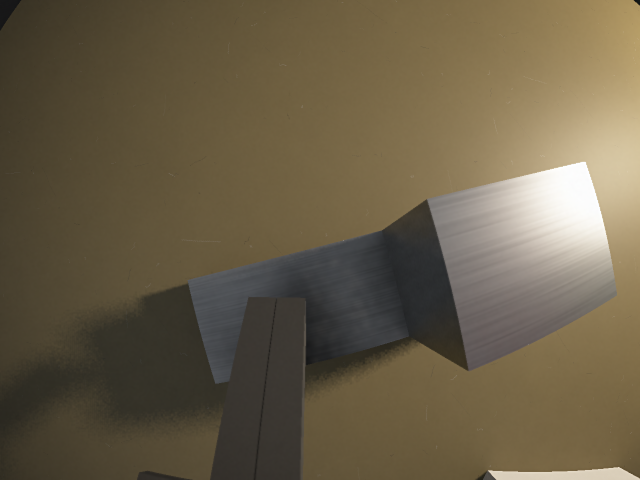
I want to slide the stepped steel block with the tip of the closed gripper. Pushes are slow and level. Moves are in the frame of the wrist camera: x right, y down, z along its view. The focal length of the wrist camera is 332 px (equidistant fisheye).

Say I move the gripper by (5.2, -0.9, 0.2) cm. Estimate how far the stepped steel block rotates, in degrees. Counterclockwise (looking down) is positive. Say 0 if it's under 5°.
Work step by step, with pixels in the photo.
The push goes from (278, 313) to (451, 279).
In the photo, it goes mostly right.
The center of mass is at (440, 273). Projected to the push's height, it's at (472, 272).
The push's line passes through the center of mass.
Pushing right, through the center of mass, slides it with almost no turn.
Answer: 0

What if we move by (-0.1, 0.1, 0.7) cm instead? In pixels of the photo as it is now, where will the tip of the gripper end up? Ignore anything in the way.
(276, 312)

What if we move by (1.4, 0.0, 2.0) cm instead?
(326, 301)

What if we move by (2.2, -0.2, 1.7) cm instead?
(349, 297)
